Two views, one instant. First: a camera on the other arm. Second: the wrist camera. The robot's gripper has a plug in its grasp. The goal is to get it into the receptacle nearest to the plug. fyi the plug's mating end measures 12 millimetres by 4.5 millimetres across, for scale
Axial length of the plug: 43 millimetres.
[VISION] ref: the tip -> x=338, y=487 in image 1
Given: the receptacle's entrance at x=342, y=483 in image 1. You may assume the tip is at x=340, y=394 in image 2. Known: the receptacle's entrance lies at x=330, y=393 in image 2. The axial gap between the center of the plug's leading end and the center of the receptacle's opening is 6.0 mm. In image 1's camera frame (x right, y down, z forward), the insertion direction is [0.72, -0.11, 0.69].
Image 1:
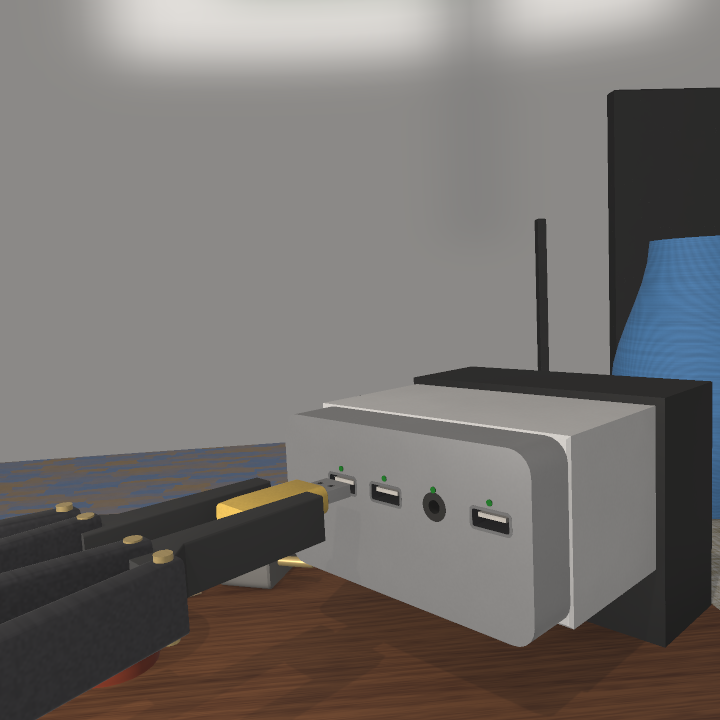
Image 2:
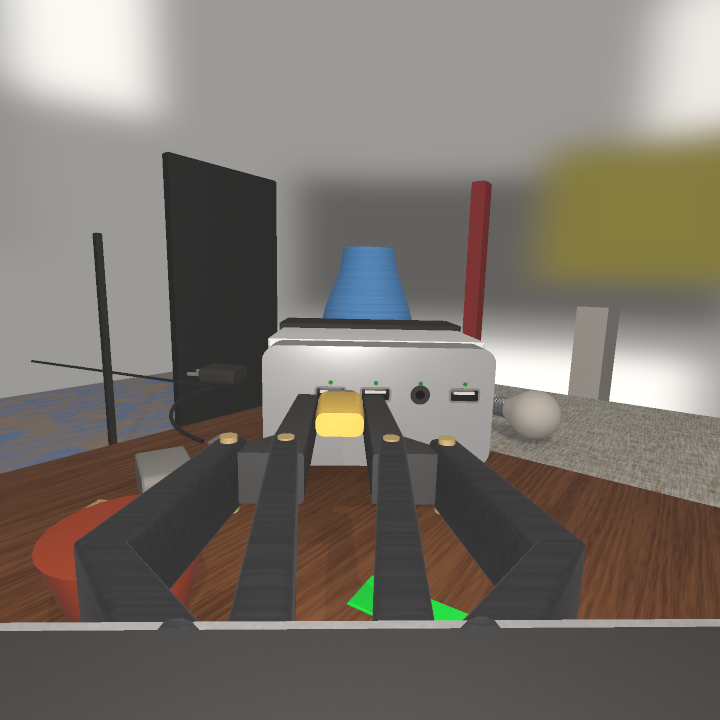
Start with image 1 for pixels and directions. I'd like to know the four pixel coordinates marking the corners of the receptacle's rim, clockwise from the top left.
x=329, y=473, x=354, y=479, x=355, y=494, x=330, y=487

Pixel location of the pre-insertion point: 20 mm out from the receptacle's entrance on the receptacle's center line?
x=297, y=497

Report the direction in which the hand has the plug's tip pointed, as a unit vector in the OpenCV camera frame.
[0.72, -0.11, 0.69]

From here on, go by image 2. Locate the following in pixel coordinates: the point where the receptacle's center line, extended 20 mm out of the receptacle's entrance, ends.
x=329, y=405

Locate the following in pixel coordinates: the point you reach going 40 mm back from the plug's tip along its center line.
x=339, y=422

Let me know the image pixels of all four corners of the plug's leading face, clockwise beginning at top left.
x=327, y=389, x=354, y=390, x=354, y=399, x=327, y=399

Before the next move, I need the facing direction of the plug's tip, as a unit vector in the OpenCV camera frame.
[-0.03, -0.17, 0.98]

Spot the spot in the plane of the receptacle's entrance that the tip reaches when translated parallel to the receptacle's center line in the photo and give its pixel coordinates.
x=340, y=391

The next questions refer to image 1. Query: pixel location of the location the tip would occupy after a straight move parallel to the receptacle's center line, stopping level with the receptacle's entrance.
x=351, y=482

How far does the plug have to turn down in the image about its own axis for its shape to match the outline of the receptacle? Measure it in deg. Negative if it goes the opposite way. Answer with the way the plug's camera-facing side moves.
0

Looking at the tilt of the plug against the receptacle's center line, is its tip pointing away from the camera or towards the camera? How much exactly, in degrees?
0°

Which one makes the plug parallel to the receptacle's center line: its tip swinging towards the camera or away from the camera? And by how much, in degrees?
0°

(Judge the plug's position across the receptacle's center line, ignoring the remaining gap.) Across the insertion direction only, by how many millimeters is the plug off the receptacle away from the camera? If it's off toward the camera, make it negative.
-5 mm

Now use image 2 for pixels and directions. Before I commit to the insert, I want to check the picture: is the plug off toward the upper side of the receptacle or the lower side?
It's off toward the upper side in the picture.

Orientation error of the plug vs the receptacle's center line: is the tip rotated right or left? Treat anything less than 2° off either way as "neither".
neither

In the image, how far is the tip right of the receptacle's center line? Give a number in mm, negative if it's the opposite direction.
5

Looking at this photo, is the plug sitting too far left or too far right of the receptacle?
It's sitting too far right.
